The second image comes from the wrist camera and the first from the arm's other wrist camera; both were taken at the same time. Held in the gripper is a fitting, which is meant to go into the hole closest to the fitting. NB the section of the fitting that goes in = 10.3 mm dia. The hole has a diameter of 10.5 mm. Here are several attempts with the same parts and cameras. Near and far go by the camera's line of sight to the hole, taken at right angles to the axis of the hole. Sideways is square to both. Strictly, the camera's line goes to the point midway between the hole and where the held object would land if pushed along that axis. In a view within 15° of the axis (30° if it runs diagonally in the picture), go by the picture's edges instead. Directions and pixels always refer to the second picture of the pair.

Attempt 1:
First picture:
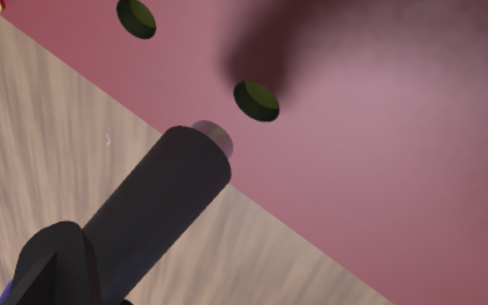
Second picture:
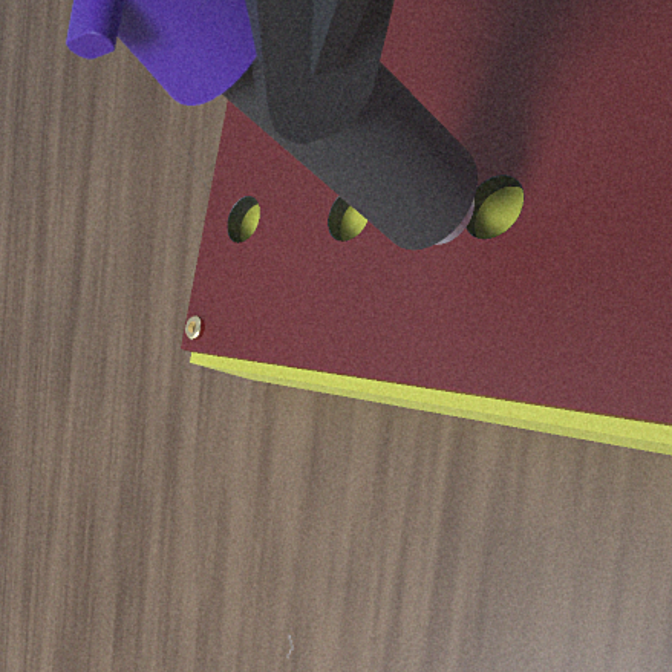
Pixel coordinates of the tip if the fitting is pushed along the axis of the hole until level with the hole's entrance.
[472, 236]

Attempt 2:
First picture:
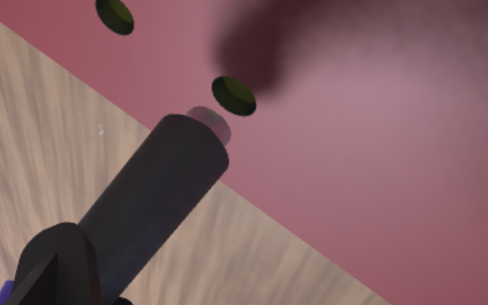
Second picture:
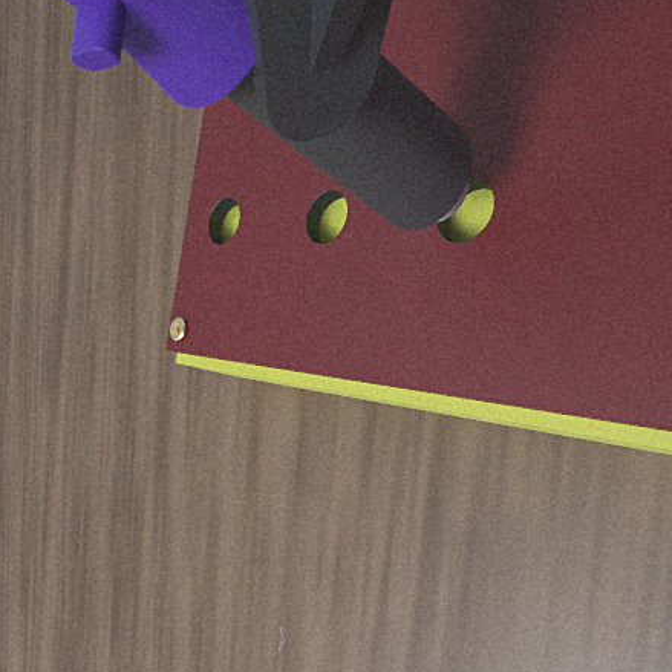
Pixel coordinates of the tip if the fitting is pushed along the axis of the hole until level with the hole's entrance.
[464, 211]
